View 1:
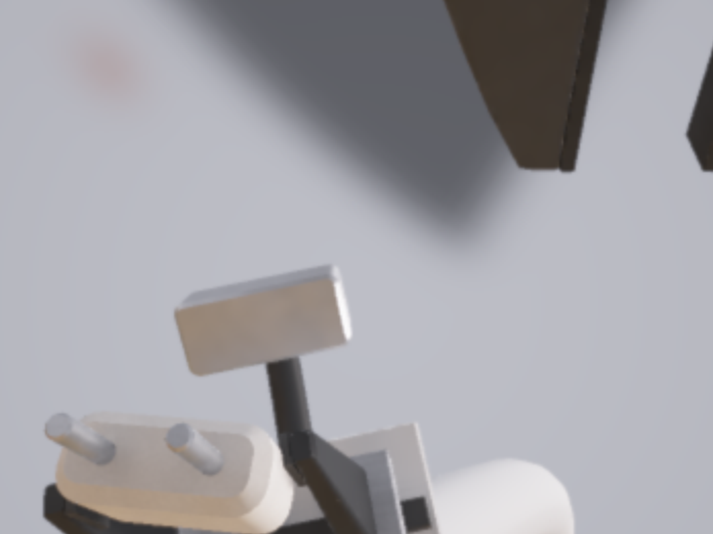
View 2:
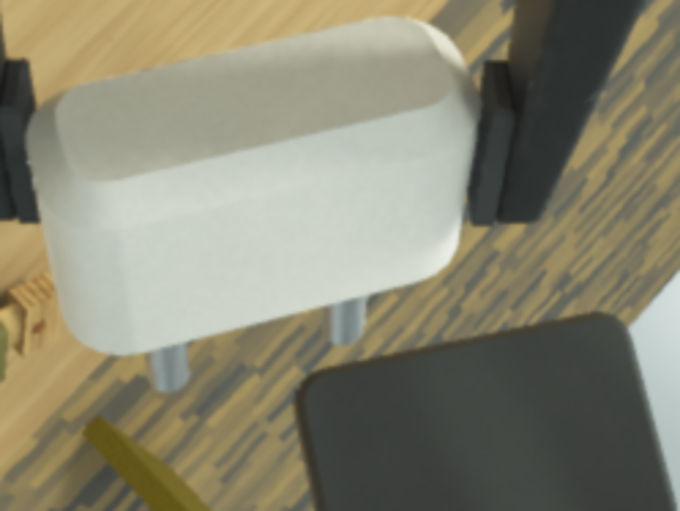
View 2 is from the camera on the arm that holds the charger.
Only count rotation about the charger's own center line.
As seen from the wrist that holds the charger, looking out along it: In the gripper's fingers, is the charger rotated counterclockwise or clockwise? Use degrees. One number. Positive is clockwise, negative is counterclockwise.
-17

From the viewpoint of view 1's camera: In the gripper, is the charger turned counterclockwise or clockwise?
clockwise

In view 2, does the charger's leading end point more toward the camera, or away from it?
away

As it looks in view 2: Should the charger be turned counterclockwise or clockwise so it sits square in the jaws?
clockwise

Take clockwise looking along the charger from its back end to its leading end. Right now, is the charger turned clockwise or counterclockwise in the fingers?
counterclockwise
